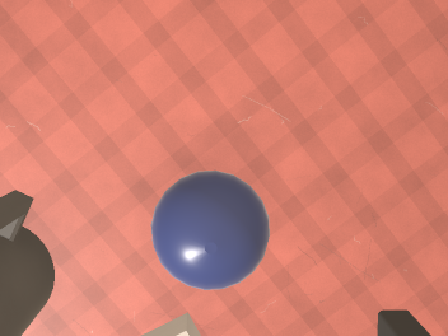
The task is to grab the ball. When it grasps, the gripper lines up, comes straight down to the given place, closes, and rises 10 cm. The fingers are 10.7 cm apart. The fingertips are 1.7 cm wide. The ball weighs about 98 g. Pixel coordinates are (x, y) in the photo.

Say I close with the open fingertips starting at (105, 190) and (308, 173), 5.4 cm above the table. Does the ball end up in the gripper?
No
